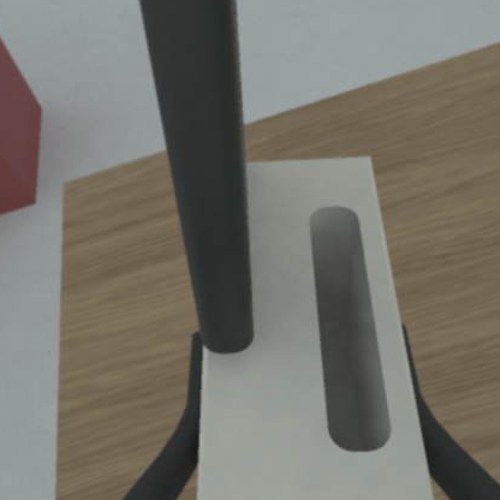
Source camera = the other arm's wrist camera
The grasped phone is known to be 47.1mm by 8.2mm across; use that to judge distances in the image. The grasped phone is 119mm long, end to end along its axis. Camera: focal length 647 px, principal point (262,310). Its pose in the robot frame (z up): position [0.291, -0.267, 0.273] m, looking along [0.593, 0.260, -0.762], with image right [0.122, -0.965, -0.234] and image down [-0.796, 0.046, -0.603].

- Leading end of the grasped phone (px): (225,238)
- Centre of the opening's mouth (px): (345,312)
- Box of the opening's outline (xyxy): [309, 206, 389, 451]
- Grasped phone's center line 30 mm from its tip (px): (210,88)
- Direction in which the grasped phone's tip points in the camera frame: [0.03, 0.59, 0.81]
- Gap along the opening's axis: 1.3 mm
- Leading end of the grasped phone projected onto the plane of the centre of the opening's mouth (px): (226,244)
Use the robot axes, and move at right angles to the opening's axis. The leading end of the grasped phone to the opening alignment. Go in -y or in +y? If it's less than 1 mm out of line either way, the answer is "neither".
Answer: -y
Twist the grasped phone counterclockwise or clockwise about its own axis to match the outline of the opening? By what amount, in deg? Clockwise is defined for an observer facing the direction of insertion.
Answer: Clockwise, 1°
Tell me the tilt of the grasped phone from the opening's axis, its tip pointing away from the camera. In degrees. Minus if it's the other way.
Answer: 1
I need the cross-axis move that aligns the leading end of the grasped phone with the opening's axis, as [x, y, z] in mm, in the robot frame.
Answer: [-13.0, -20.8, -4.1]
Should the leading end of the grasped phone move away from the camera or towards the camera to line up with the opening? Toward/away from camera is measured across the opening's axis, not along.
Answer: Towards
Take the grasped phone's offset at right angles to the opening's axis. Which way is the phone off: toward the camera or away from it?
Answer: Away from the camera, 15.5 mm.
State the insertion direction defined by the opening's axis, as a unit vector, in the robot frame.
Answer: [0.00, 0.19, -0.98]
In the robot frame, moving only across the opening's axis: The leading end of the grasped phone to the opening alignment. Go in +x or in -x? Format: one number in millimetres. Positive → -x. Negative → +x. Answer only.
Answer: 13.0
